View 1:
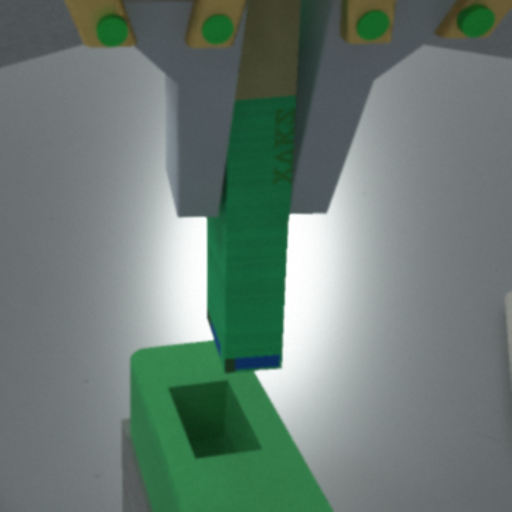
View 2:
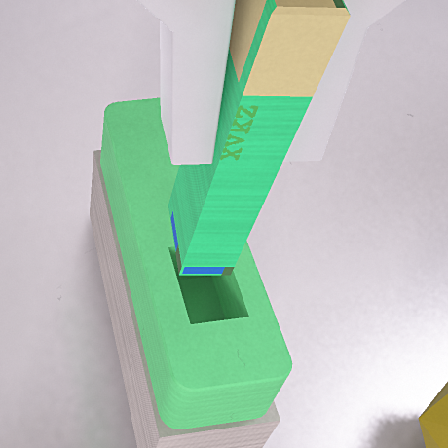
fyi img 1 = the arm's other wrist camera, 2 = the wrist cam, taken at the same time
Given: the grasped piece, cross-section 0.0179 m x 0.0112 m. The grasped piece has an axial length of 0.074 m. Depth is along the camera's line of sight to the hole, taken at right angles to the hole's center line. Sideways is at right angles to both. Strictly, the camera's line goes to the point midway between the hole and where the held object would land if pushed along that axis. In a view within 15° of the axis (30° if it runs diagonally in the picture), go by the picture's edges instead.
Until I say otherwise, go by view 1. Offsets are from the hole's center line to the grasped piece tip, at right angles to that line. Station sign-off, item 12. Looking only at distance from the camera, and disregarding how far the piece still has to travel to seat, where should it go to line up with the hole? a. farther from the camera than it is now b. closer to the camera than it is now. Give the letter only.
b

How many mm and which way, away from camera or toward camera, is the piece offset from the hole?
1.9 mm away from the camera.

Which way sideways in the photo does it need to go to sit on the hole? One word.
left

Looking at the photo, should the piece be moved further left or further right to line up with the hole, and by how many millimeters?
Further left, 5.0 mm

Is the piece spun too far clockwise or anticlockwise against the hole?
clockwise

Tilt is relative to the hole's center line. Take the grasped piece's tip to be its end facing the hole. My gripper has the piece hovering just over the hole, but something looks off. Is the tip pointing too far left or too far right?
Too far right.

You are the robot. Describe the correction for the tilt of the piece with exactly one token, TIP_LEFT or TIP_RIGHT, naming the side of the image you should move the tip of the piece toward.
TIP_LEFT

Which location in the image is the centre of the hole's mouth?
(212, 416)

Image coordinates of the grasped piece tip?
(241, 344)

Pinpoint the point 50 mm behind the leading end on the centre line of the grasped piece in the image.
(246, 117)

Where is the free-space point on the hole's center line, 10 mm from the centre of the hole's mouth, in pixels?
(214, 380)

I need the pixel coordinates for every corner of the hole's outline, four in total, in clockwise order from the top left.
(167, 387), (227, 379), (262, 449), (195, 458)

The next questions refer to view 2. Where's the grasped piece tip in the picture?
(197, 240)

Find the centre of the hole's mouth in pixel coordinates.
(207, 280)

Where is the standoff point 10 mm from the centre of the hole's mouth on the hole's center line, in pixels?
(214, 259)

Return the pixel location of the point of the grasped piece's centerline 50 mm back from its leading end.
(254, 84)

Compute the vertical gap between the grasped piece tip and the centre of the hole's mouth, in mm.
18.8 mm

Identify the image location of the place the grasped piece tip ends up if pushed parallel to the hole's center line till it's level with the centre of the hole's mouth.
(185, 282)

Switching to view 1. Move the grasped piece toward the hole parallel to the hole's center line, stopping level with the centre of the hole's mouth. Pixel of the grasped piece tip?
(236, 414)

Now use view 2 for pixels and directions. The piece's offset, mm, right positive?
-4.7 mm

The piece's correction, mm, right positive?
4.7 mm
